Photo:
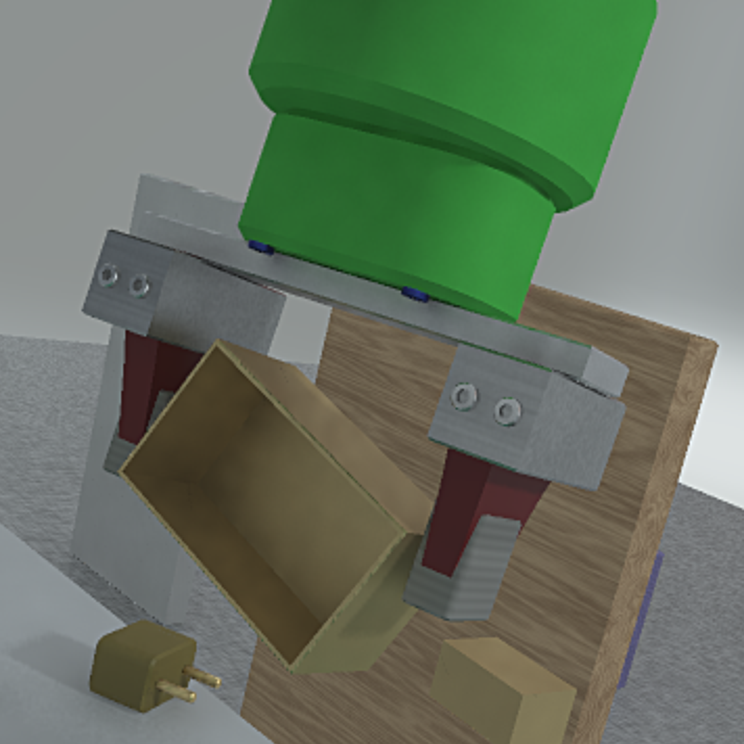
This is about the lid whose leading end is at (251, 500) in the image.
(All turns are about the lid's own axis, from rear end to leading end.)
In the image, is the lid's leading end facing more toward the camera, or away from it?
toward

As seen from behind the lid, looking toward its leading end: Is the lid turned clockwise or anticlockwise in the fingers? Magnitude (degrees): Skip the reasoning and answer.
anticlockwise, 22°

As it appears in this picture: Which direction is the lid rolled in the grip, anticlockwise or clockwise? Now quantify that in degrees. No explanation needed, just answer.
clockwise, 22°
